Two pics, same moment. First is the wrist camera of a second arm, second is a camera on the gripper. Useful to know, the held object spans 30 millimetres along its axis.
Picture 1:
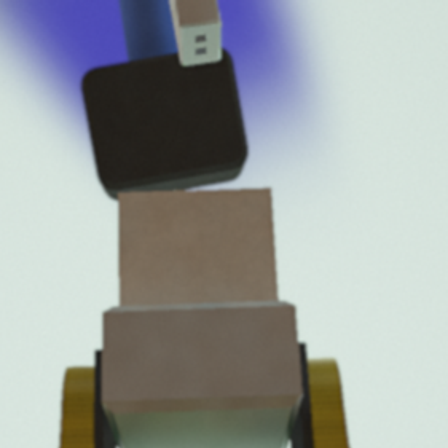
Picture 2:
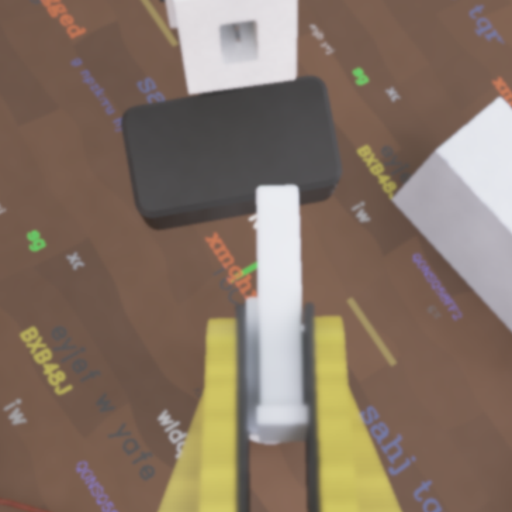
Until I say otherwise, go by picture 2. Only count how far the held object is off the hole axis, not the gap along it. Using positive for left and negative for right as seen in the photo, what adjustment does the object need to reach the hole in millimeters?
+1.4 mm
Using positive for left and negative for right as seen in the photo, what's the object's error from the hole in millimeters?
-1.4 mm
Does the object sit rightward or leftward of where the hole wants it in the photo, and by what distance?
Rightward, 1.4 mm
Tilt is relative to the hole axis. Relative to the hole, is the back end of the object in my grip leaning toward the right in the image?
No
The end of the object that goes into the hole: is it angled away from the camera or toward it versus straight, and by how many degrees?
Toward the camera, 2°
